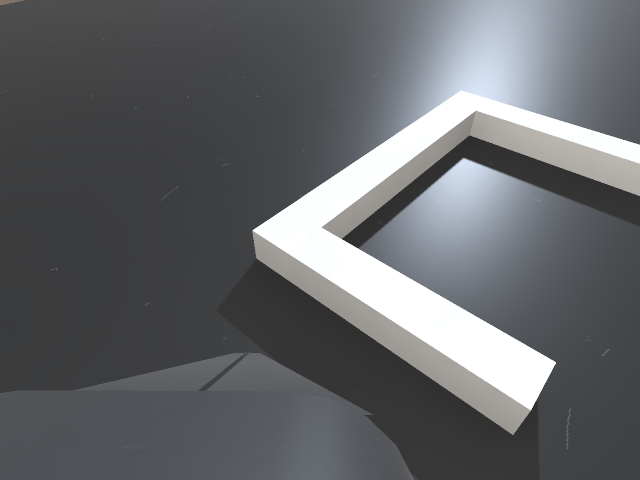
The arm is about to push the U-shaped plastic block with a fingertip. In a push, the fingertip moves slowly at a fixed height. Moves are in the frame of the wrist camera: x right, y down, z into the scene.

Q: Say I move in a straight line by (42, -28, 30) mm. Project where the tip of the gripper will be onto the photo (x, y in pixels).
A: (372, 265)

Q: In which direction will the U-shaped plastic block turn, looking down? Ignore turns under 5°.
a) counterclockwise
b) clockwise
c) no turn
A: c

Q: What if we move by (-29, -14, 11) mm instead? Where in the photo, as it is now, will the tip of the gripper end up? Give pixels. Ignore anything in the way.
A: (166, 308)

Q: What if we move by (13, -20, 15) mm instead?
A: (294, 289)

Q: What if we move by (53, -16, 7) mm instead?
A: (416, 305)
